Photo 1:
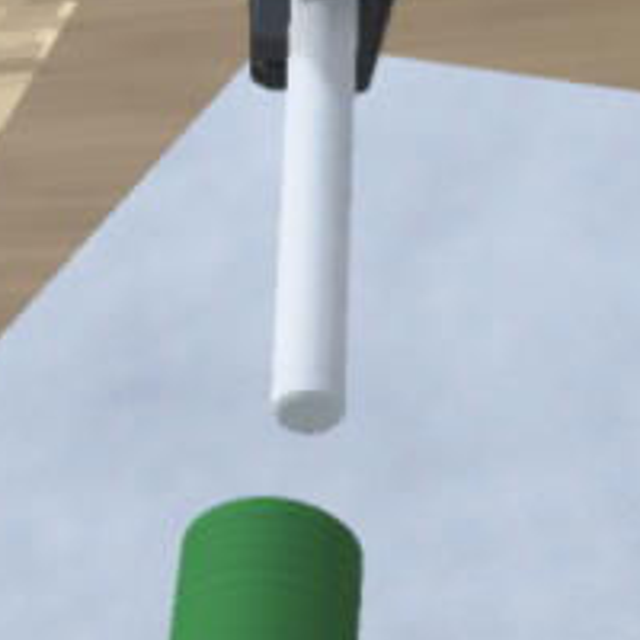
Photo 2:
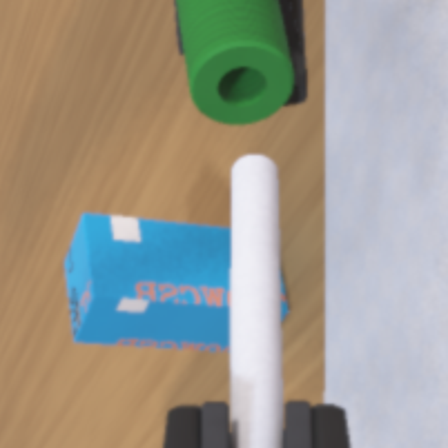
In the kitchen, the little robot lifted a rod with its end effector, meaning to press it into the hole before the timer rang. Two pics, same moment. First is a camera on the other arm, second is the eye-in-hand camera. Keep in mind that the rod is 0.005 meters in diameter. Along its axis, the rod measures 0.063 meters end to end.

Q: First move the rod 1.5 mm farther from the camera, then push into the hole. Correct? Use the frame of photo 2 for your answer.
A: Not yet. That move goes the wrong way. Swing the rod's back end 6.6 degrees right and 3.1 degrees farther from the camera, pivoting on its tip. Move the rod 1.5 mm closer to the camera. Then push it straight in.
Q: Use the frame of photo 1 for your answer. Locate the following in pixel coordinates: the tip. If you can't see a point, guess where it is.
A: [307, 417]
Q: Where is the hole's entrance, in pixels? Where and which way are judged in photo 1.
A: [272, 551]
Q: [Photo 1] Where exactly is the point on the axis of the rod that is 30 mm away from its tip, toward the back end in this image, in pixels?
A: [321, 81]
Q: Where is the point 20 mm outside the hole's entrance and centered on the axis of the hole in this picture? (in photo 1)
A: [295, 327]
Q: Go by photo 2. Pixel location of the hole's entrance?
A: [242, 86]
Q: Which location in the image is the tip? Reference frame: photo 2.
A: [254, 170]
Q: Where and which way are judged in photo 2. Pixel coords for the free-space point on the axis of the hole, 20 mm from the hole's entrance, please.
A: [265, 215]
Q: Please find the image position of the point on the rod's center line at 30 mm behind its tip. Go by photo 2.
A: [256, 382]
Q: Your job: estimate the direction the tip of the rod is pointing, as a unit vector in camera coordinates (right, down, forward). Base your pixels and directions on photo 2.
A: [-0.02, -0.84, 0.55]
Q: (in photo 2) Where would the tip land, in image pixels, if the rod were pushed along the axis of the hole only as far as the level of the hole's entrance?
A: [241, 97]
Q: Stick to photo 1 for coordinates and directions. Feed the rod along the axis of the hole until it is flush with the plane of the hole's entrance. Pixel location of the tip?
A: [295, 552]
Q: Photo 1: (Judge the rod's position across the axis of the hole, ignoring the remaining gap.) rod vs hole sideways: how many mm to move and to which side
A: 1.5 mm, left
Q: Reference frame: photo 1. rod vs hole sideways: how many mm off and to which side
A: 1.5 mm, right
